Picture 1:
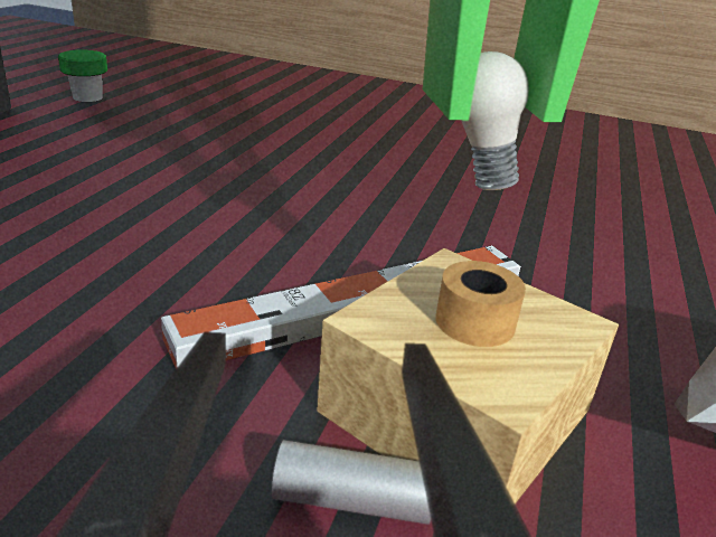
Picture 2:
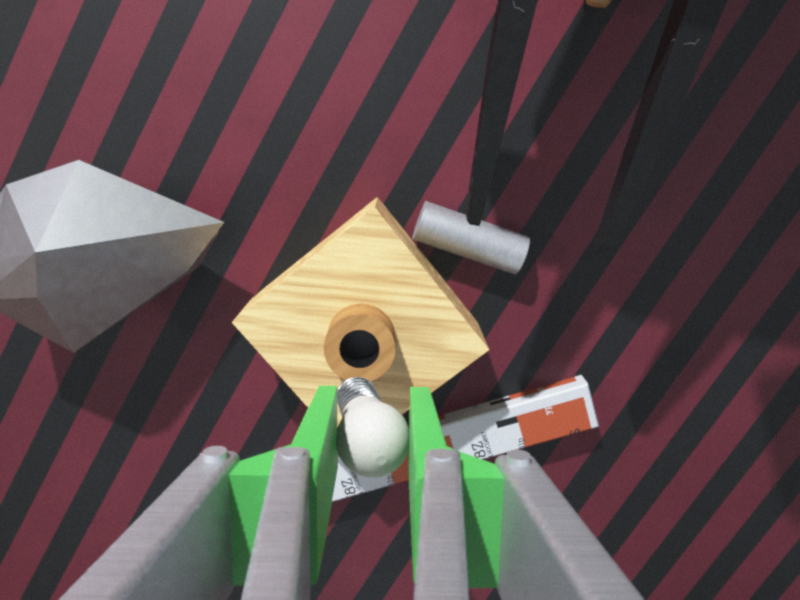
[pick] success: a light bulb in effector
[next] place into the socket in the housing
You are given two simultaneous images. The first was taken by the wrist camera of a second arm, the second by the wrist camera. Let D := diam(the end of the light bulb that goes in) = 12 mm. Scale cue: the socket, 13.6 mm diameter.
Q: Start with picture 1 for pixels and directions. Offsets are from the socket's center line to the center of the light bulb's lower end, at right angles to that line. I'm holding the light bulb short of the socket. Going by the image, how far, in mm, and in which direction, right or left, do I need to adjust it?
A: 2.1 mm, right
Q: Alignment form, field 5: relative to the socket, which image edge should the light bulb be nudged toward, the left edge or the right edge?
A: Right edge
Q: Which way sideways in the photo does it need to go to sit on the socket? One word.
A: right
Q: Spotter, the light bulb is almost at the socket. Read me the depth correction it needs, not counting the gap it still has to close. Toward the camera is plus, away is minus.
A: +3.6 mm
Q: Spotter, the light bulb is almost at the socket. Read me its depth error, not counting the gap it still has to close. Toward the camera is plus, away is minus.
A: -3.6 mm
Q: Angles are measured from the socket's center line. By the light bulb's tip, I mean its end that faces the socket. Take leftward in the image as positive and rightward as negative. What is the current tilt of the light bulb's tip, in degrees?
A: -16°
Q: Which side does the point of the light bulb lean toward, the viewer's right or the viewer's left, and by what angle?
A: The viewer's right, 16°
